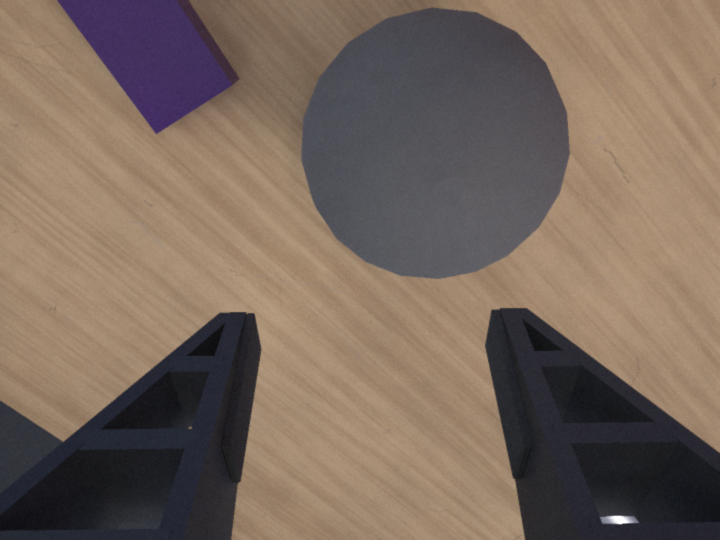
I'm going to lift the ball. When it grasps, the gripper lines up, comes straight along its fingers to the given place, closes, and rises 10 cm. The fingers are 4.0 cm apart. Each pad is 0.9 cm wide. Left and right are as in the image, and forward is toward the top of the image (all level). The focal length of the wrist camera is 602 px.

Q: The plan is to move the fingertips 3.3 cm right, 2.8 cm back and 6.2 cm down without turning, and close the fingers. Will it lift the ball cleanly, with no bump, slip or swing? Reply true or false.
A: false
